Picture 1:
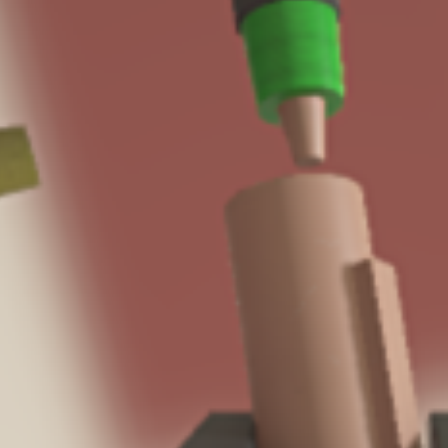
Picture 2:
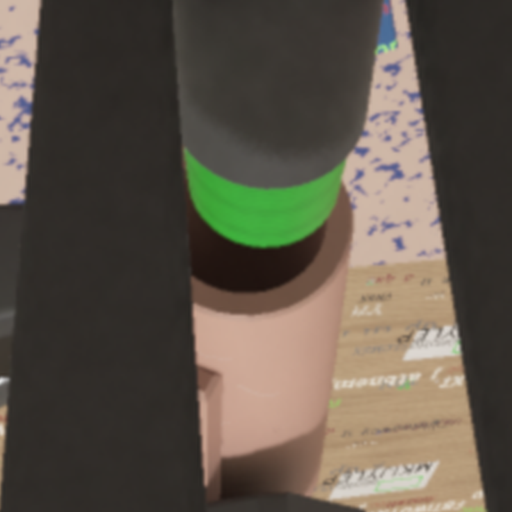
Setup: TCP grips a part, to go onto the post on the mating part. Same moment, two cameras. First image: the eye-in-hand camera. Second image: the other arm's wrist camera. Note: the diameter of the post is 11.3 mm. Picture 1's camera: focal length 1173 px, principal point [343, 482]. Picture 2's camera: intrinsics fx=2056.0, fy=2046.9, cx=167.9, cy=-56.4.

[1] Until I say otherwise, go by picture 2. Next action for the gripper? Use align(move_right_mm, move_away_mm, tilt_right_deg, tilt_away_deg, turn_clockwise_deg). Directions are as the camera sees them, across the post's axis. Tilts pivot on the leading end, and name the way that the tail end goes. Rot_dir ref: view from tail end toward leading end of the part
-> align(1.2, -2.4, 0, 0, 0)
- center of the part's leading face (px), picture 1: [292, 200]
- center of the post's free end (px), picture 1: [309, 162]
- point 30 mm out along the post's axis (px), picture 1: [346, 416]
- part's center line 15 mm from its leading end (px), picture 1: [311, 327]
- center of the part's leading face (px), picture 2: [244, 217]
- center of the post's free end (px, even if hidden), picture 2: [261, 221]
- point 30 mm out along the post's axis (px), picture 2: [251, 380]
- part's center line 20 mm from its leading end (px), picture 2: [240, 327]
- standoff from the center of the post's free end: 4.5 mm
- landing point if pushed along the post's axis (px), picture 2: [245, 189]
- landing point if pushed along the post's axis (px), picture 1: [286, 162]

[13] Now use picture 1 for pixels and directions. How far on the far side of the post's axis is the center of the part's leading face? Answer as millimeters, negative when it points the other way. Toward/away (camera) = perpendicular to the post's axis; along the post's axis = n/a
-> -0.9

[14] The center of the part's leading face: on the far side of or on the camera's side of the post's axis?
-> camera's side
